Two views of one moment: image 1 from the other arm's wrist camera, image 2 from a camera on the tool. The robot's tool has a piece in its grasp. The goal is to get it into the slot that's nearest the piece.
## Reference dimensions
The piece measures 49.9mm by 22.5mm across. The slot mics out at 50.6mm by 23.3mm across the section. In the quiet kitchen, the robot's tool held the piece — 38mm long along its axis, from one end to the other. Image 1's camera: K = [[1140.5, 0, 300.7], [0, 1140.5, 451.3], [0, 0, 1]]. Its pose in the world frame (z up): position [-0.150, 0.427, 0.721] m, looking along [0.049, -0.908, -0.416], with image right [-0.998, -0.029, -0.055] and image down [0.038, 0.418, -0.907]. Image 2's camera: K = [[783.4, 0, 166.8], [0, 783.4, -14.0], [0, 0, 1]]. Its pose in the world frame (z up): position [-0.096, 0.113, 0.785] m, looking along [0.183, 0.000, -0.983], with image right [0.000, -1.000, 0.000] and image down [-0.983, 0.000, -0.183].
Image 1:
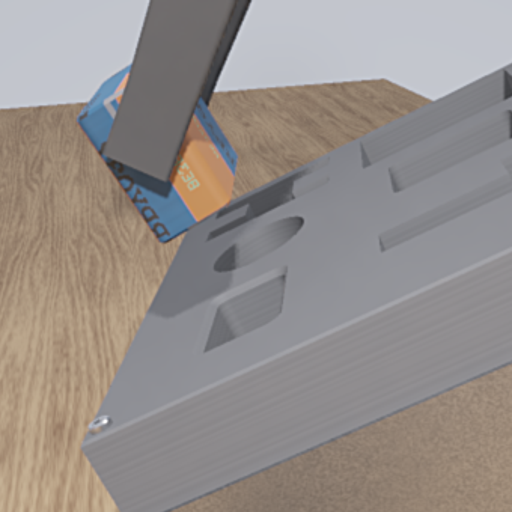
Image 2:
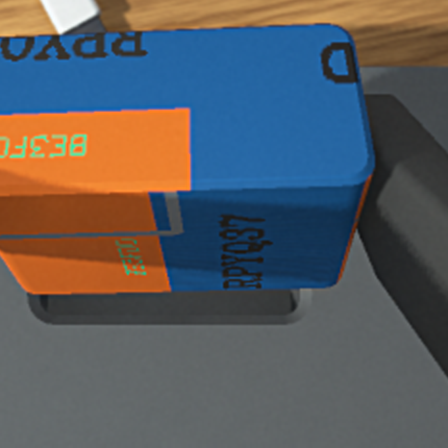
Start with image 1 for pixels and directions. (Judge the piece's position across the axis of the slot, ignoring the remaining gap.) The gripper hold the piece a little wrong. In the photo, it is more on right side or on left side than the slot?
Right side

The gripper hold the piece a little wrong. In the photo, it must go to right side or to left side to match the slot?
Left side

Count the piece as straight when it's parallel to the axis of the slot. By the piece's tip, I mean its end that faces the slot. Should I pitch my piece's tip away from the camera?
No.

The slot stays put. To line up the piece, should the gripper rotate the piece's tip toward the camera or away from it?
Rotate the tip 3° toward the camera.

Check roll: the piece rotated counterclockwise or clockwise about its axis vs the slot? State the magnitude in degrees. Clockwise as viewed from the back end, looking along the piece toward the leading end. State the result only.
0°

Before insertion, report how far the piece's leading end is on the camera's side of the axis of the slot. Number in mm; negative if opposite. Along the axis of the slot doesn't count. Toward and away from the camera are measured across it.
-1

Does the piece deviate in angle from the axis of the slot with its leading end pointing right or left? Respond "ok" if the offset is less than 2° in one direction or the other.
right
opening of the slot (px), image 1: (242, 307)
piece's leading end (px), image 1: (202, 199)
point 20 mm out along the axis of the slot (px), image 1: (210, 246)
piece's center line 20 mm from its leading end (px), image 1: (161, 137)
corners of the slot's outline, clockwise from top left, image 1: (215, 298), (282, 266), (274, 318), (197, 354)
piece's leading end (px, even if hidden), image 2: (179, 221)
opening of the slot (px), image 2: (169, 250)
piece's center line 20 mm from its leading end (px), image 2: (169, 166)
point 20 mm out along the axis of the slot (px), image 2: (169, 219)
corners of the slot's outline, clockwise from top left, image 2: (46, 192), (292, 192), (303, 313), (35, 313)
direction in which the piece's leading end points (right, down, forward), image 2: [0.08, 0.62, 0.78]
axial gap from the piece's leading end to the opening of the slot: 32 mm
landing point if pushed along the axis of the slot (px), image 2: (176, 271)
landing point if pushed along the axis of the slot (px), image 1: (255, 300)
